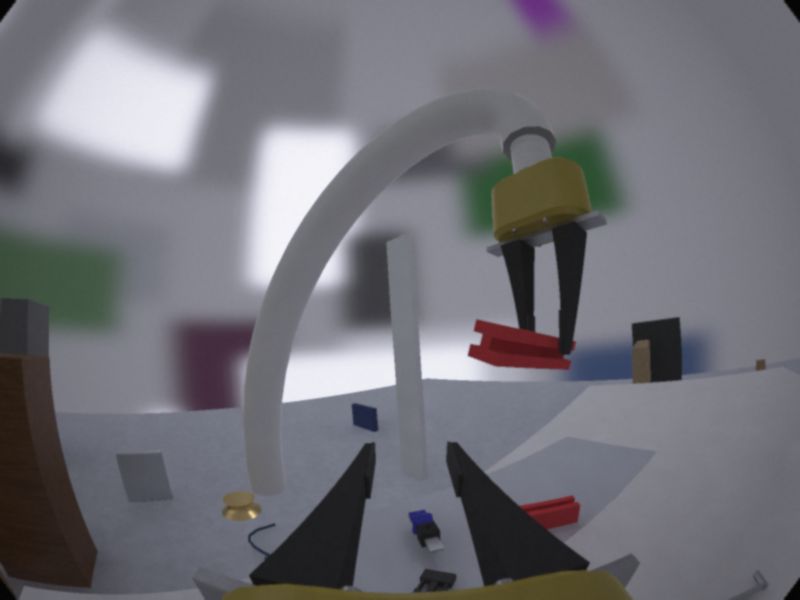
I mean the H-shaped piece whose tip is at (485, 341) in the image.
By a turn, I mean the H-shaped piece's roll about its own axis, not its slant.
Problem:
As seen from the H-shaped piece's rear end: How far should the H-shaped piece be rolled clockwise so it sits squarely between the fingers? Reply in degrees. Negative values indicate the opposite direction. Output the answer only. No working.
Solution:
15.2

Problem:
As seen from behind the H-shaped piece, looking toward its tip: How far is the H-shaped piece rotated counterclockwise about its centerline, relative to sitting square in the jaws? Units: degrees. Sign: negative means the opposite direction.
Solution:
15.2

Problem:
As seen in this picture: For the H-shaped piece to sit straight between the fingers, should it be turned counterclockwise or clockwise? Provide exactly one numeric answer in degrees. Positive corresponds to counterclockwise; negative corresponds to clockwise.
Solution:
15.2
